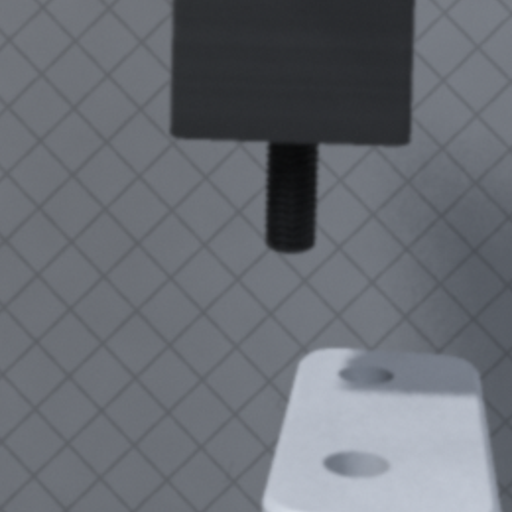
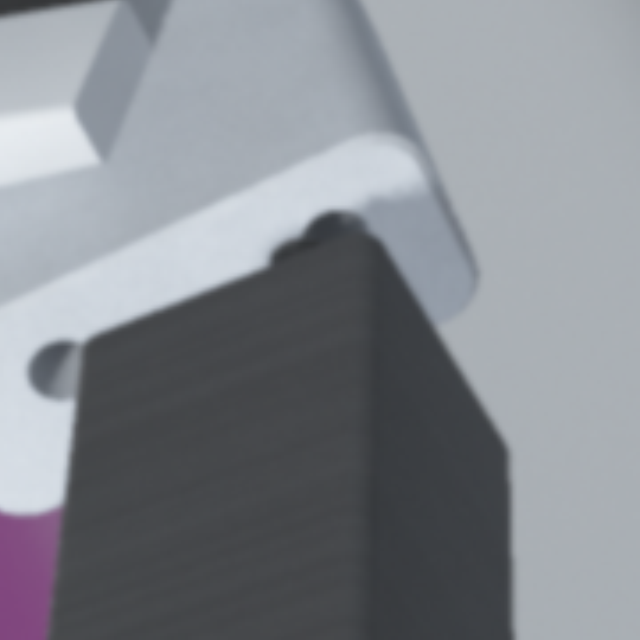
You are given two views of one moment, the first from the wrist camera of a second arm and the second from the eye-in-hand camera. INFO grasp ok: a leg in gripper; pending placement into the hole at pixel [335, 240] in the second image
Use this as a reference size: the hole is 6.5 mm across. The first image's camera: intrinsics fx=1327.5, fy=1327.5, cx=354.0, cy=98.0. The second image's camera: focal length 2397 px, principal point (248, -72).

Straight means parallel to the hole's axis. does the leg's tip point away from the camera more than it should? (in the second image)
no
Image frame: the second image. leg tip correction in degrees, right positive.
-12
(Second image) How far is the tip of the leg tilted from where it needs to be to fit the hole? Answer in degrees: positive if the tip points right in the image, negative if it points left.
+12°
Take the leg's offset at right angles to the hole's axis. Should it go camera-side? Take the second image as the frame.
No.
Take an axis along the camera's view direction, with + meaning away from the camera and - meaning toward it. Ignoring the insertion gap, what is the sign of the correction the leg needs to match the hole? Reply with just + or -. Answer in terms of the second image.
+
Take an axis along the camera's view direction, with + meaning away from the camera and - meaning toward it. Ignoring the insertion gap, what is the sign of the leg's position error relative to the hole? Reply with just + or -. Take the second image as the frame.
-
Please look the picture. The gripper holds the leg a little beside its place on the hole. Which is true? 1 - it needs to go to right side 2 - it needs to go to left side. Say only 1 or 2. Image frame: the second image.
1
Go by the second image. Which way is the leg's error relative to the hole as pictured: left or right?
Left
